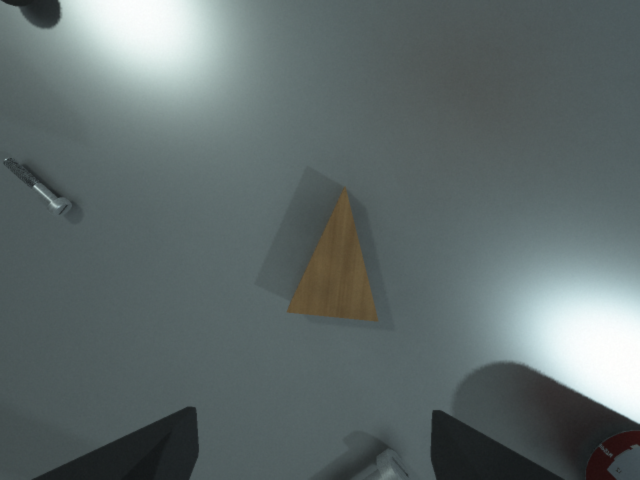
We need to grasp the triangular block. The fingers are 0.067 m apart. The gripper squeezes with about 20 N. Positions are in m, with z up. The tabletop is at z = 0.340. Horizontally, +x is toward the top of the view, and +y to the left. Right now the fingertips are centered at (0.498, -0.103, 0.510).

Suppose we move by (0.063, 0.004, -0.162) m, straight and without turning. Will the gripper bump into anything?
No
